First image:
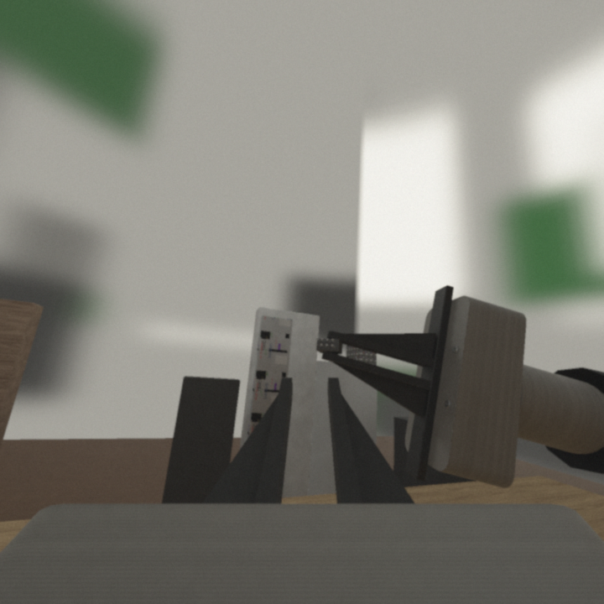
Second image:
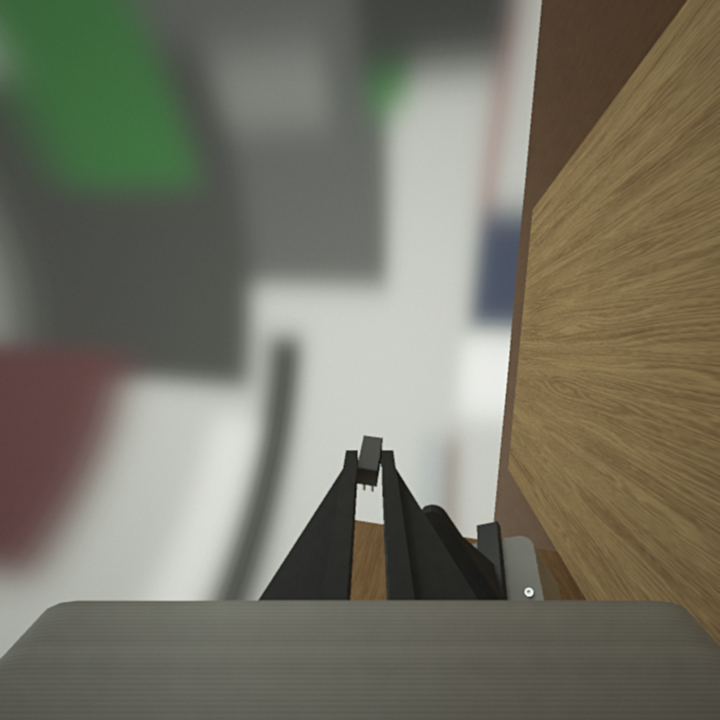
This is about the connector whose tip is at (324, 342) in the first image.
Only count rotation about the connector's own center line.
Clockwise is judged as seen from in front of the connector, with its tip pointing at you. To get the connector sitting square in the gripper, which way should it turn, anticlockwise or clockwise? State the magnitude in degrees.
Clockwise, 9 degrees
